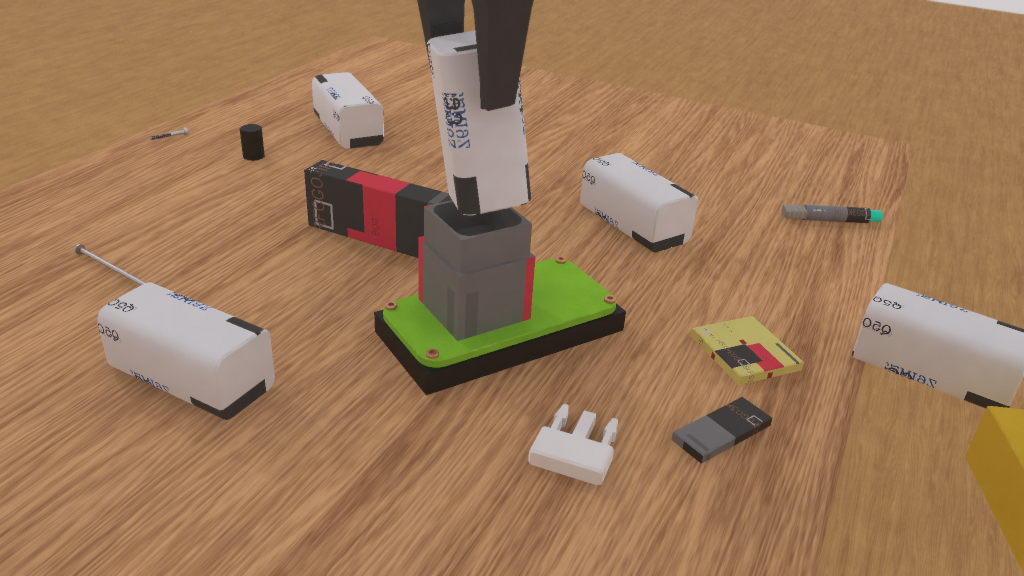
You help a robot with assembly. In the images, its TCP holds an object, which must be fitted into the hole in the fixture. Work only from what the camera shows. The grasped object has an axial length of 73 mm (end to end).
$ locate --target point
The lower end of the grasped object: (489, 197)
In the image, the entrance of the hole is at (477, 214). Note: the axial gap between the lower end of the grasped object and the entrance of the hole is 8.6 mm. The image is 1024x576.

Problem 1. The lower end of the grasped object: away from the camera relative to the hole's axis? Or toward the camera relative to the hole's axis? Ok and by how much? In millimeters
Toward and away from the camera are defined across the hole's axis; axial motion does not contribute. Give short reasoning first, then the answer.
Leading end at (489, 197), hole at (477, 214)
Gap along the axis ≈ 8.6 mm
Pushed straight in, it lands at (488, 213)
Its miss has a component of 1.5 px away from the camera
Scale that way ≈ 0.96 px/mm
Offset = 1.5 / 0.96 = 1.6 mm
So: 1.6 mm away
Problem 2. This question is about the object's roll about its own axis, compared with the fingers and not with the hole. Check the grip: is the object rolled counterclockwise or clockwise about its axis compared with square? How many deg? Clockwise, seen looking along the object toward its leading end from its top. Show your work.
Across its leading end, its midline runs from (456, 204) to (522, 190)
Square in the fingers, that would run from (459, 207) to (518, 187)
So it's rolled about 15° clockwise
So: 15° clockwise
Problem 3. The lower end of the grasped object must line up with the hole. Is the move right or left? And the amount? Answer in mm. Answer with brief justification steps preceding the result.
Leading end at (489, 197), hole at (477, 214)
Gap along the axis ≈ 8.6 mm
Pushed straight in, it lands at (488, 213)
Its miss has a component of 11.3 px right
Scale that way ≈ 2.11 px/mm
Offset = 11.3 / 2.11 = 5.4 mm
So: 5.4 mm left
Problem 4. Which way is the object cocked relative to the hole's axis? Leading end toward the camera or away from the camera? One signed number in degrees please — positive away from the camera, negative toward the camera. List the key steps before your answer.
If it were straight, the object would be seen about 64° from end-on
It's seen about 67° from end-on
Its top leans 67 - 64 = 3° away from the camera, so its leading end points toward the camera
So: -3
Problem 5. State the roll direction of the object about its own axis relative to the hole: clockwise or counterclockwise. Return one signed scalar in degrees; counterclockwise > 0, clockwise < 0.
-15
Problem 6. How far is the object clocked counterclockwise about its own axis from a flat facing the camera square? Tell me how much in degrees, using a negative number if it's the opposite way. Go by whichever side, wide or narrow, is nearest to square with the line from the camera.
+12
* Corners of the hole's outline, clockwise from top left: (428, 207), (490, 193), (527, 222), (462, 238)
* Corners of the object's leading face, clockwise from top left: (448, 192), (512, 179), (532, 203), (464, 217)
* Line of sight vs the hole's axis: 63°
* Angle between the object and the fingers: 7°
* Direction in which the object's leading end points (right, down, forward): [0.10, 0.87, 0.49]
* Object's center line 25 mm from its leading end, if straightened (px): (491, 147)
